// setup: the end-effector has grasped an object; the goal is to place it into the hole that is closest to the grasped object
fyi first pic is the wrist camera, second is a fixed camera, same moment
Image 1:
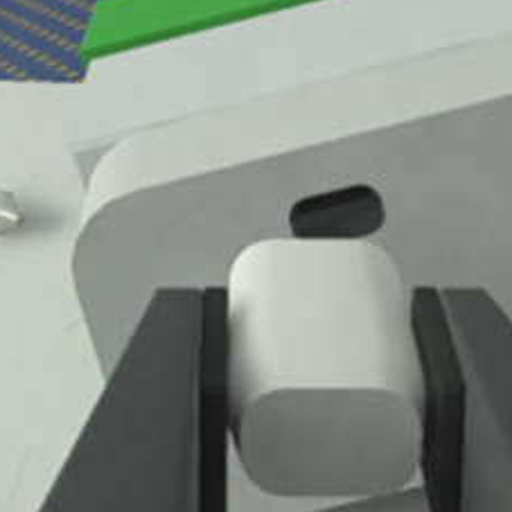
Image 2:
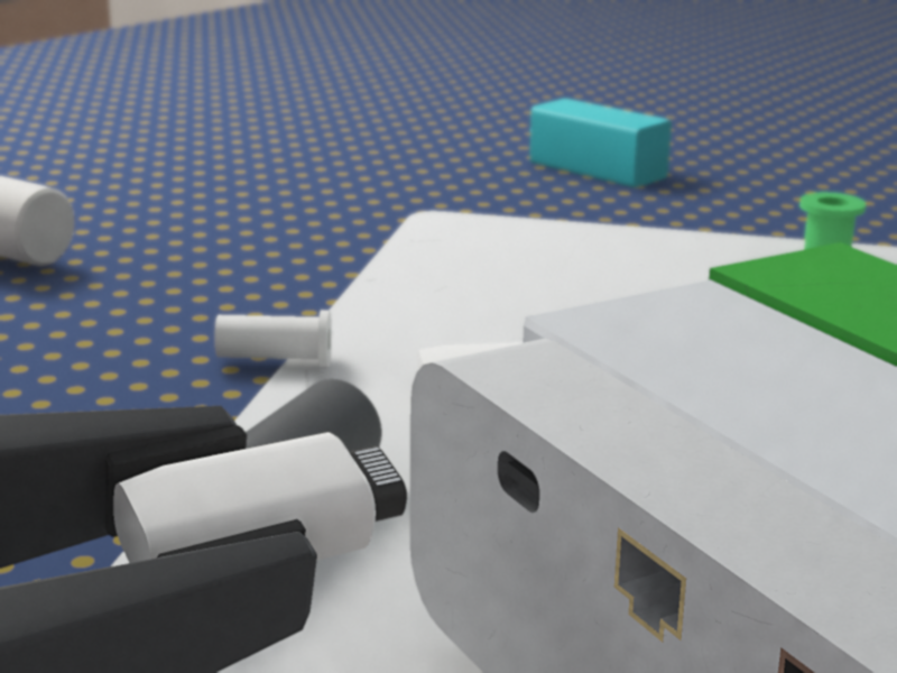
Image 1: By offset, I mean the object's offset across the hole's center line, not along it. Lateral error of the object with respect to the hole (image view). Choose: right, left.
Left

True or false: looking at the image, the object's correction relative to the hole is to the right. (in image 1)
True

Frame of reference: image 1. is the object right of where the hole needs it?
no

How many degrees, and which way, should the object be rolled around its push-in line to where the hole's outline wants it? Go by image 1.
15° counterclockwise.

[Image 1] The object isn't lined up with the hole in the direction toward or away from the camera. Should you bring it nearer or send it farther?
Farther
